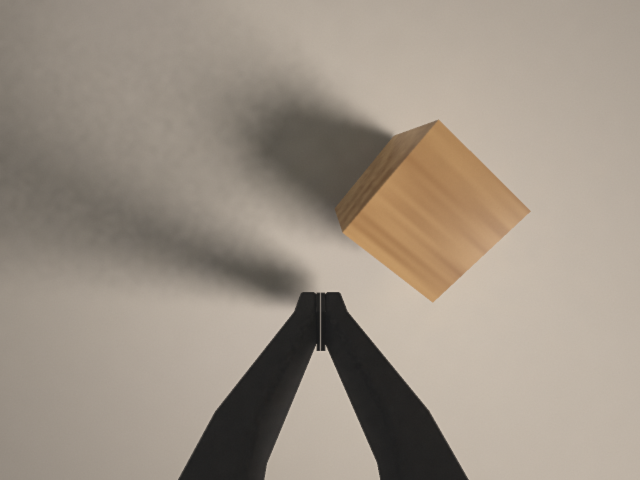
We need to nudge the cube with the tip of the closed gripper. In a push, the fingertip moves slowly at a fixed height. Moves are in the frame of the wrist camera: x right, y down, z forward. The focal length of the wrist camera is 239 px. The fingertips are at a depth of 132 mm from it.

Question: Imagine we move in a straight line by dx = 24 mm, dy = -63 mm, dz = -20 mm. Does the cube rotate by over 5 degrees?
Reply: Yes.

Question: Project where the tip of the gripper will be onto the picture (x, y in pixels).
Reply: [372, 189]

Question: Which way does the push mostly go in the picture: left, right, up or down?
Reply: up

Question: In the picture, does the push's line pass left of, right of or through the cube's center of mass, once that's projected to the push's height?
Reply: Left of it

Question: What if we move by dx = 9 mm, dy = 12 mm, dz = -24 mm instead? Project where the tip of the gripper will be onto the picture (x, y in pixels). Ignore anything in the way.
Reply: [340, 351]

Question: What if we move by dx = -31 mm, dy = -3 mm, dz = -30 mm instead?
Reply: [249, 322]

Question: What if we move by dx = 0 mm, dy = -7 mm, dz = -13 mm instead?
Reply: [320, 302]
